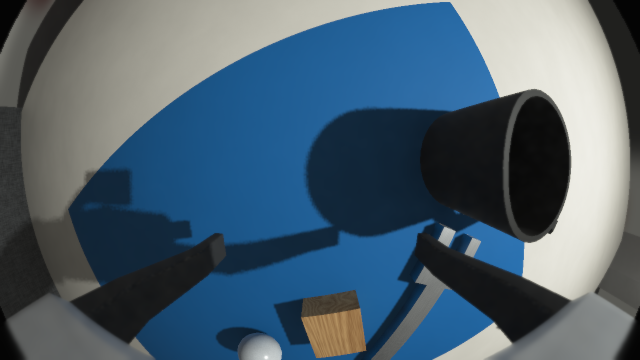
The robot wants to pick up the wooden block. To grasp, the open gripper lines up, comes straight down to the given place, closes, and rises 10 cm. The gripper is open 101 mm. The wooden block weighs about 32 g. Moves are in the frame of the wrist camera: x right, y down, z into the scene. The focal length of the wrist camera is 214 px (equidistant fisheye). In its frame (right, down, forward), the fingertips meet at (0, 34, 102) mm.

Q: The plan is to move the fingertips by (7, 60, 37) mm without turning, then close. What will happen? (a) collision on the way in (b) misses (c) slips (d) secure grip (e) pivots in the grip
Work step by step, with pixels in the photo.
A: Open fingertips: (262, 304) and (395, 302)
Their height above the table: 14 mm
Way in: clear.
The fingers overlap it by 10 mm from their tips.
Width at the pads: 43 mm
Once gripped, the pads press on it about 5° from head-on.
Weight: about 32 g
Center of mass: (335, 326), 24 mm horizontally from the middle of where it's gripped
The pads can hold that.
Answer: d

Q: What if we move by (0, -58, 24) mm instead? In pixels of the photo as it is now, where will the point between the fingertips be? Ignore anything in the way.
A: (320, 139)

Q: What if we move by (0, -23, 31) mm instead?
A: (320, 198)
